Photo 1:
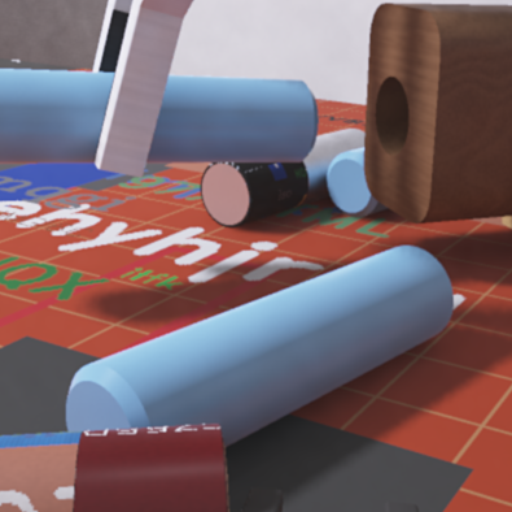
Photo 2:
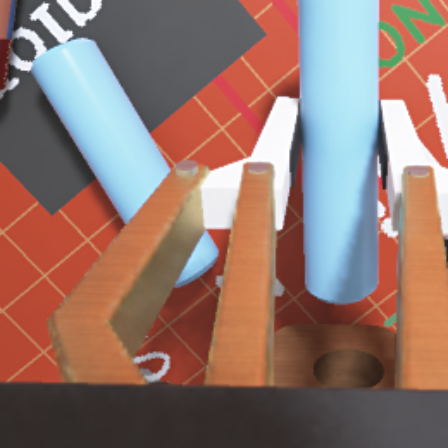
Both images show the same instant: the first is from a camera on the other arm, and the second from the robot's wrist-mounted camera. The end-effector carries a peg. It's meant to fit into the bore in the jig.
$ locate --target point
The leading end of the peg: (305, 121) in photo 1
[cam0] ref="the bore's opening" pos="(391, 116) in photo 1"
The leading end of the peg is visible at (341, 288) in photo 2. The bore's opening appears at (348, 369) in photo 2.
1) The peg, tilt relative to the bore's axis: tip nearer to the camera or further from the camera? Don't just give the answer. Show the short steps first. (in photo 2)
If it were straight, the peg would be seen about 64° from end-on
It's seen about 61° from end-on
Its rear end leans 64 - 61 = 3° nearer to the camera, so its tip points further from the camera
Answer: Further
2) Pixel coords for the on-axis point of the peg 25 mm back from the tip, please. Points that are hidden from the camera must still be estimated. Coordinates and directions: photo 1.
(213, 119)
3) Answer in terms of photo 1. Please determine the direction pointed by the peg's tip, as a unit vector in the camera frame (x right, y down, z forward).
[0.91, -0.03, 0.42]
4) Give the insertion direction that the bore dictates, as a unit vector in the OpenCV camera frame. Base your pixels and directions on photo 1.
[0.93, -0.07, 0.37]
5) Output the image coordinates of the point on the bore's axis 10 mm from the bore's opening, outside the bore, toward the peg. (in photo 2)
(349, 338)
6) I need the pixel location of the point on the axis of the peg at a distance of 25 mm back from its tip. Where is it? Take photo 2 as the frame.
(340, 208)
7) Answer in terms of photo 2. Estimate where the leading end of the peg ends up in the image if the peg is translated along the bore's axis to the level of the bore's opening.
(339, 368)
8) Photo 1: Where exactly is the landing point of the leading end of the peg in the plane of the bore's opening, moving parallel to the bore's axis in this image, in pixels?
(395, 118)
